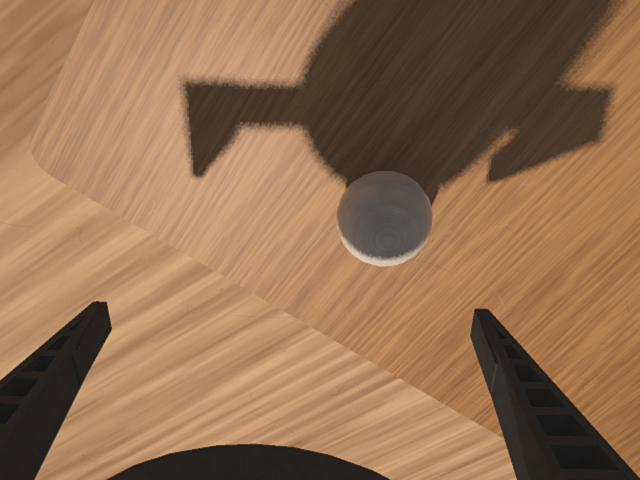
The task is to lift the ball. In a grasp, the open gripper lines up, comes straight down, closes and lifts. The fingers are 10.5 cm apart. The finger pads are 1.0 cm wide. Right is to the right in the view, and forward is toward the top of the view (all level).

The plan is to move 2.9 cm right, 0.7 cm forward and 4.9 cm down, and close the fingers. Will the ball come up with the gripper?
Yes

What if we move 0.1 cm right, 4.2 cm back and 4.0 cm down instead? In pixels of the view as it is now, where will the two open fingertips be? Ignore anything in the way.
[166, 345] and [439, 351]

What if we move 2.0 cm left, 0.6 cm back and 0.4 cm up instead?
[41, 338] and [404, 345]

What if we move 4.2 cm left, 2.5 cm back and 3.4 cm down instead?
[39, 314] and [327, 320]

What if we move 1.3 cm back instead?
[117, 350] and [466, 357]

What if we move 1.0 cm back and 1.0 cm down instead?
[126, 321] and [461, 327]

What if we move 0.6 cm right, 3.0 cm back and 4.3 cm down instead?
[177, 314] and [454, 319]

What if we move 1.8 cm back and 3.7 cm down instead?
[153, 297] and [443, 303]
